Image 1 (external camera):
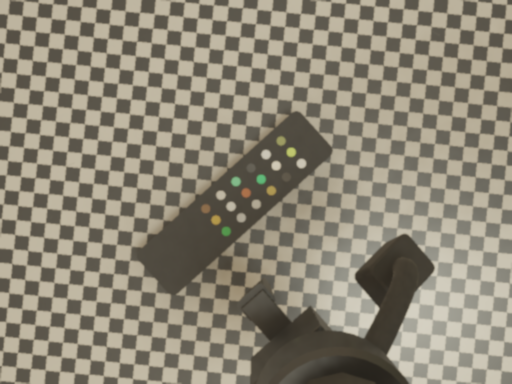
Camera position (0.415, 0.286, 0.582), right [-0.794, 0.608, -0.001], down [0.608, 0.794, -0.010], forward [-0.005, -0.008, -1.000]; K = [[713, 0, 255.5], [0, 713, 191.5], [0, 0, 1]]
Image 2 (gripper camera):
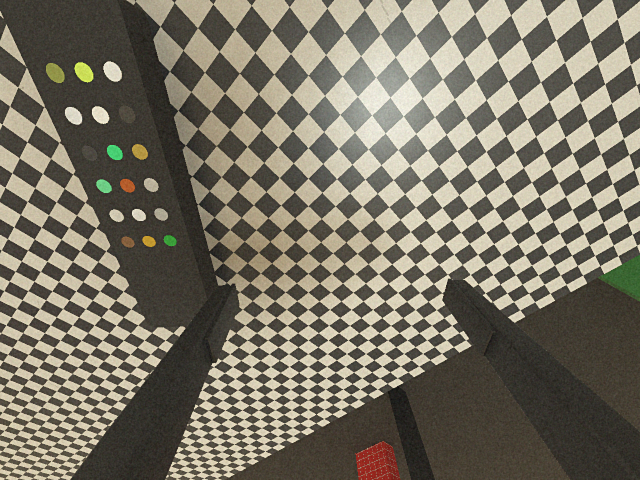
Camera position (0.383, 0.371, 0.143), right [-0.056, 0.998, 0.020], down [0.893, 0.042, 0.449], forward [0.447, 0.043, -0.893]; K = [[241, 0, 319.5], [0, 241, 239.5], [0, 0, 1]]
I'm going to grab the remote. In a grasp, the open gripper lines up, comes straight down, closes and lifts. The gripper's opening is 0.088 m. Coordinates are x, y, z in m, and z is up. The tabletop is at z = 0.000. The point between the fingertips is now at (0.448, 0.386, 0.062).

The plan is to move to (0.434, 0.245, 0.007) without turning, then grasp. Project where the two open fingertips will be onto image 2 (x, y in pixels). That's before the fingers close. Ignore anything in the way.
(13, 205) and (168, 202)

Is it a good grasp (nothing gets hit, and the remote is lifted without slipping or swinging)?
No.

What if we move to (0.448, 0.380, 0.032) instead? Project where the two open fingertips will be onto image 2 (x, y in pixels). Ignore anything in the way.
(242, 257) and (407, 254)

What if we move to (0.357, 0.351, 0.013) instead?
(167, 50) and (371, 48)

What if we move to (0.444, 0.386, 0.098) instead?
(198, 368) and (511, 360)

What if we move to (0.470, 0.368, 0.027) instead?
(227, 285) and (376, 282)

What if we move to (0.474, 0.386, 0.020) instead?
(260, 283) and (400, 280)

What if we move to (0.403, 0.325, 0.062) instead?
(37, 179) and (305, 175)

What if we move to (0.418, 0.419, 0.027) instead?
(317, 204) and (491, 201)
